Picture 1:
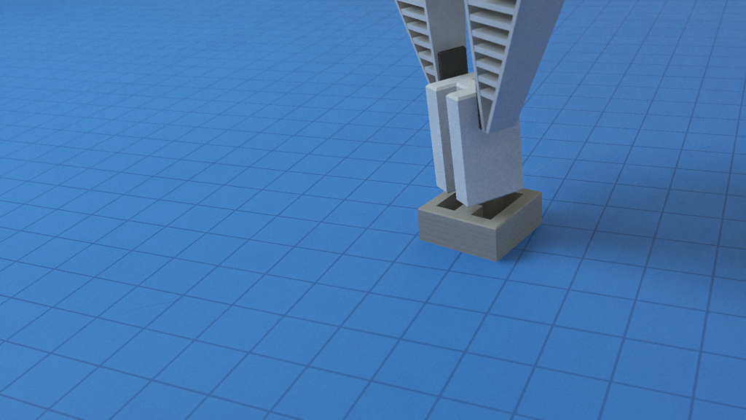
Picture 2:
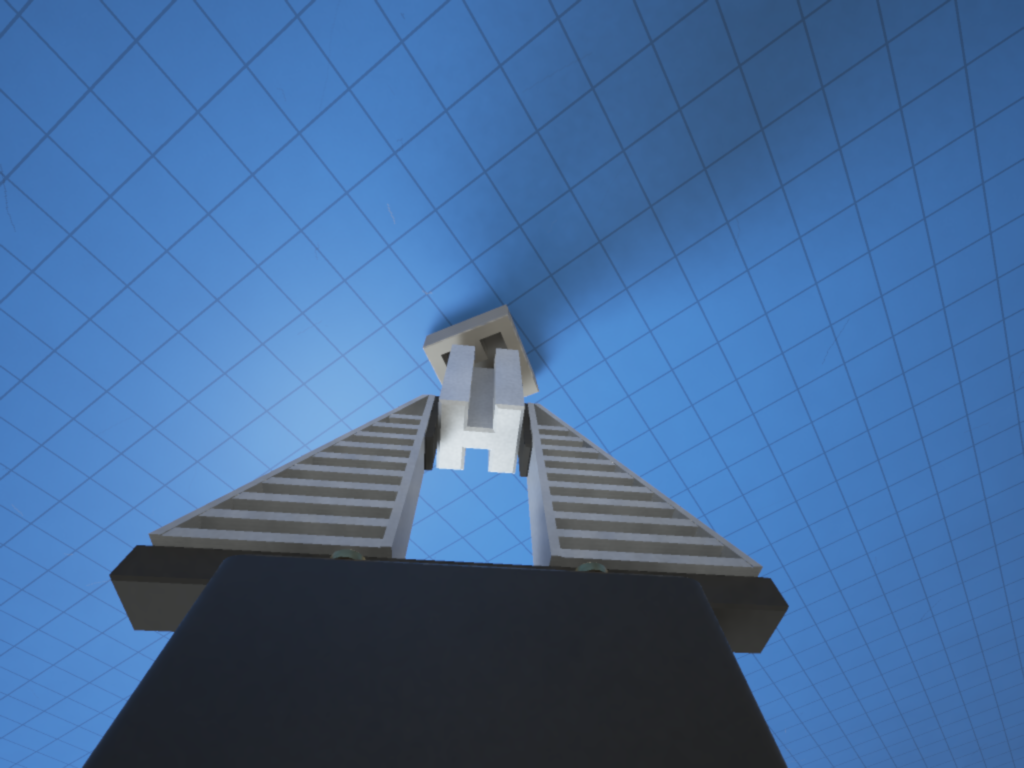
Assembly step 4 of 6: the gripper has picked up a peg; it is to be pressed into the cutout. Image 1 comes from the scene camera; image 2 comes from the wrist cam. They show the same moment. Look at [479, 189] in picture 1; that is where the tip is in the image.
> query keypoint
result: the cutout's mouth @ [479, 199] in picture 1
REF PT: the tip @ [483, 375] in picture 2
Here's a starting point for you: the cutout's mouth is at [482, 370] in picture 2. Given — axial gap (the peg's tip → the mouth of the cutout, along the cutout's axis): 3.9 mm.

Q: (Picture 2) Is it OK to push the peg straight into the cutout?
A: Not yet. Twist the peg 27.2 degrees counterclockwise, as seen from its rear end. Then slide it straight in.
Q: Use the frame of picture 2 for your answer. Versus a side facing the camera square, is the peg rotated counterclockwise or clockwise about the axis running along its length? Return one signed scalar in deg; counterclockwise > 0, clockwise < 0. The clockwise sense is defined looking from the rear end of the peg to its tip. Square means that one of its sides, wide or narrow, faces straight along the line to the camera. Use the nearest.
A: -1.2
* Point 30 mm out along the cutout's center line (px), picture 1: [476, 112]
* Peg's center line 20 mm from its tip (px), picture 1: [474, 131]
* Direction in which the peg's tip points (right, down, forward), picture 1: [0.14, 0.89, 0.43]
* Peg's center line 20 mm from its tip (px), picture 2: [480, 407]
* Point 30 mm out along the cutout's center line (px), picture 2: [483, 416]
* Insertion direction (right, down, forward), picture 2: [-0.06, -0.43, 0.90]
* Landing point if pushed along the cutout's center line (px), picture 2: [482, 370]
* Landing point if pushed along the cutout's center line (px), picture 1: [479, 199]
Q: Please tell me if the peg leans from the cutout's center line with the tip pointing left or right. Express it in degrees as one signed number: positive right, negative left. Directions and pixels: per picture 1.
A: 2.5
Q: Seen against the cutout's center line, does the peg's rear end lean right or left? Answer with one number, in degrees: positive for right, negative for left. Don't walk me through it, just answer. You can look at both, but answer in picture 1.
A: -2.5
